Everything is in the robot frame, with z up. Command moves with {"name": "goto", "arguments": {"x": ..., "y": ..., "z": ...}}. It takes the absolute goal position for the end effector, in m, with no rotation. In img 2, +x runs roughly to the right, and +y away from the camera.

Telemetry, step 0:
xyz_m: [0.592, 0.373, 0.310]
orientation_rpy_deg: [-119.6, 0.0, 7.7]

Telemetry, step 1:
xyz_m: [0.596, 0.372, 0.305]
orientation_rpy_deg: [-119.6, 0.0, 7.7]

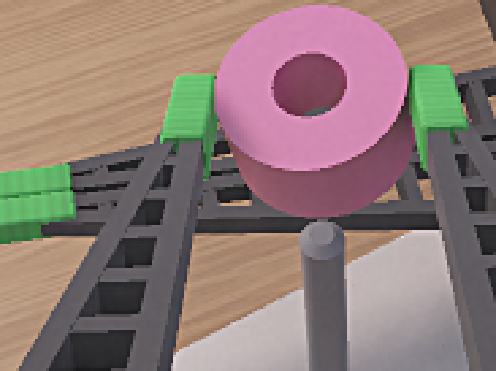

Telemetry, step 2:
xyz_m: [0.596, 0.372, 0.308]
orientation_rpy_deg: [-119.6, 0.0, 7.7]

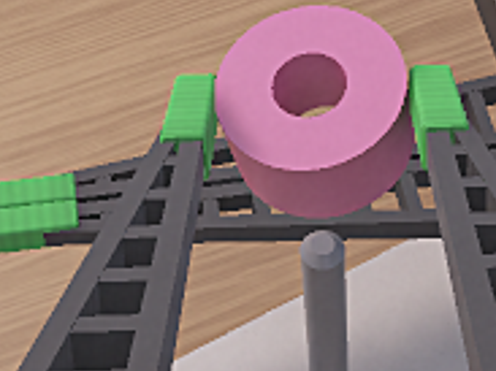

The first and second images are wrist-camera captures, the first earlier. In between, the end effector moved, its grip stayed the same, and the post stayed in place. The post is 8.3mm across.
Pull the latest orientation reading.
[-119.6, 0.0, 7.7]
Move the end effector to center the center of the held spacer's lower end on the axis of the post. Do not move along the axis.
{"name": "goto", "arguments": {"x": 0.595, "y": 0.370, "z": 0.308}}
